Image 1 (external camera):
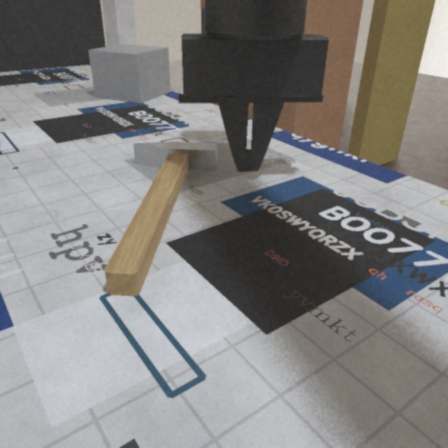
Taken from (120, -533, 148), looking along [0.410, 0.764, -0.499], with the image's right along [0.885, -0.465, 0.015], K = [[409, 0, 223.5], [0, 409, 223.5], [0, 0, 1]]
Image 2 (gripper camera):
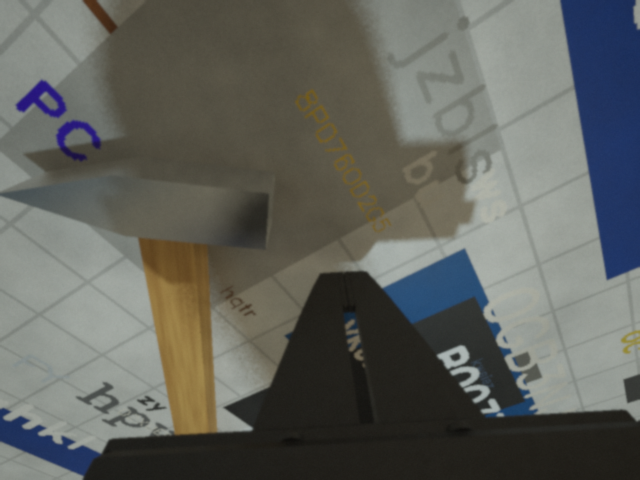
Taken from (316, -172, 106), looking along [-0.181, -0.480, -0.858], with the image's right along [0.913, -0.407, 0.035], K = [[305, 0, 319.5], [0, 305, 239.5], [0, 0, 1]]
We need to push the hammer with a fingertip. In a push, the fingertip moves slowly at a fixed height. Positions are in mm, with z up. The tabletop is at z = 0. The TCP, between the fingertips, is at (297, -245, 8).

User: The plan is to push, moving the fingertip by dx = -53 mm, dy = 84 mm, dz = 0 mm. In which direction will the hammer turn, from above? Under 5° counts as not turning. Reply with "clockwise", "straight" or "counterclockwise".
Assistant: counterclockwise

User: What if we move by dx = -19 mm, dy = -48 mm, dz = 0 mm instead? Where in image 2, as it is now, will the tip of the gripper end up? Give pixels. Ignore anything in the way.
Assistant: (342, 359)
